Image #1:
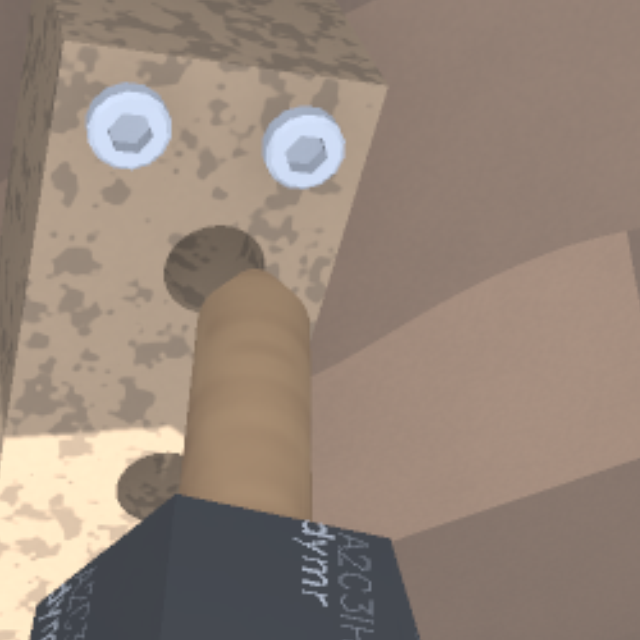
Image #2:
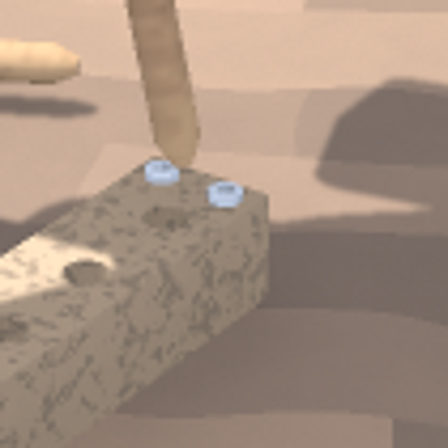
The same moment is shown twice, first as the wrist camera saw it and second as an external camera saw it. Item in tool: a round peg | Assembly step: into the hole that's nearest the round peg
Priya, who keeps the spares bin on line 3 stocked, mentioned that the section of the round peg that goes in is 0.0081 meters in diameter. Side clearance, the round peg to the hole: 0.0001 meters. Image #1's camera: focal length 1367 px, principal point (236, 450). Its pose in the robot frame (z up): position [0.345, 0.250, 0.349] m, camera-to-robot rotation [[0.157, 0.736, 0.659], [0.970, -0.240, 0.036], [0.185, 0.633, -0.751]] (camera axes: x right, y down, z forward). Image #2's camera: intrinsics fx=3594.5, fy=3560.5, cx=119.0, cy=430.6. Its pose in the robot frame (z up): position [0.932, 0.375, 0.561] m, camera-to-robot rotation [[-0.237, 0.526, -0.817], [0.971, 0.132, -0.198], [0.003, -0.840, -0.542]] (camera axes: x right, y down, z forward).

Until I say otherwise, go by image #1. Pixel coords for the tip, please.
(255, 290)
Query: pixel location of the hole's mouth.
(214, 270)
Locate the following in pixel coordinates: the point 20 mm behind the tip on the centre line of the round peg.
(247, 461)
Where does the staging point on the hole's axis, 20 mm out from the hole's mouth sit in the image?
(264, 424)
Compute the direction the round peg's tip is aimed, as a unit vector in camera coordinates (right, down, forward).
[0.04, -0.63, 0.78]
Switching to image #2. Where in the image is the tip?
(182, 163)
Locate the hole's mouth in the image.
(165, 218)
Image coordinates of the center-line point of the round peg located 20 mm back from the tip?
(161, 56)
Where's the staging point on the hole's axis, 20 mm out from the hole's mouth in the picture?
(167, 115)
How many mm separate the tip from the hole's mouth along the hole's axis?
9.2 mm
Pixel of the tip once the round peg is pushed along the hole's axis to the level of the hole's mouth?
(182, 209)
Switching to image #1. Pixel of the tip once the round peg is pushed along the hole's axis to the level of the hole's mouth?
(232, 227)
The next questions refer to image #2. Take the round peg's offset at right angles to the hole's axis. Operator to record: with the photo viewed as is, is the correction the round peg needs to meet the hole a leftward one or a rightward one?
Leftward
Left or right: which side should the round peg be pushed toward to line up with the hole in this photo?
left
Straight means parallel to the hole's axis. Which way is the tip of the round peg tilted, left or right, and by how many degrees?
Right, 11.3 degrees
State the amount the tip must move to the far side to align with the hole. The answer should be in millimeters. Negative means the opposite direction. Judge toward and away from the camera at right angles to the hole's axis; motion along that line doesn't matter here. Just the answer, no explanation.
-3.0
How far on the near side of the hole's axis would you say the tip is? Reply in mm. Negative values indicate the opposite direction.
-3.0
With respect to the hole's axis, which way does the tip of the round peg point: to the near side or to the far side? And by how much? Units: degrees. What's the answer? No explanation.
Near side, 6.1°
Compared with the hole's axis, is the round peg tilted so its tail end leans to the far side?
Yes
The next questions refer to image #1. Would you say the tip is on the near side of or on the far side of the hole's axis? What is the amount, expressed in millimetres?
Near side, 3.3 mm
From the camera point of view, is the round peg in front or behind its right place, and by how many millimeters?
In front, 3.3 mm
